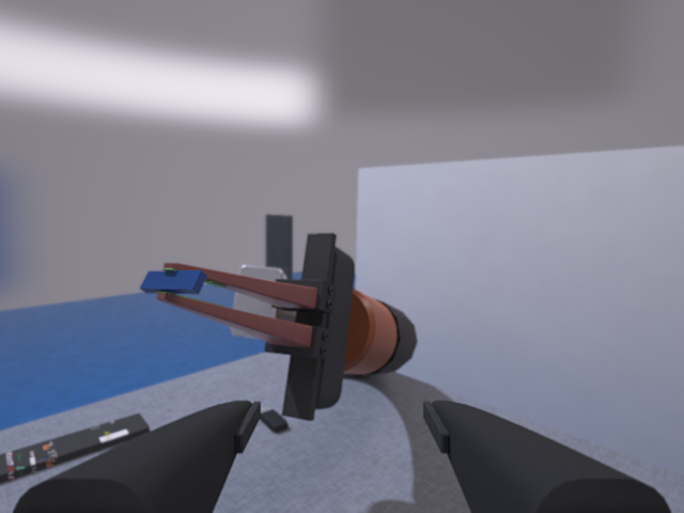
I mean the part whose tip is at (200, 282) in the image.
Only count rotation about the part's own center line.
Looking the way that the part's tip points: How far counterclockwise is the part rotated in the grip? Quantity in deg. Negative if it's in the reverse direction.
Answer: 17
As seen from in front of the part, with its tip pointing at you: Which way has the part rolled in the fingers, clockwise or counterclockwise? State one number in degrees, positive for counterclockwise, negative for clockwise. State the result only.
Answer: -17
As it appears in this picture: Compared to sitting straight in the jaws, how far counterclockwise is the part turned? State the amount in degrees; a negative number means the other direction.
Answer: -17
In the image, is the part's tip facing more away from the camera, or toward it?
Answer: Toward
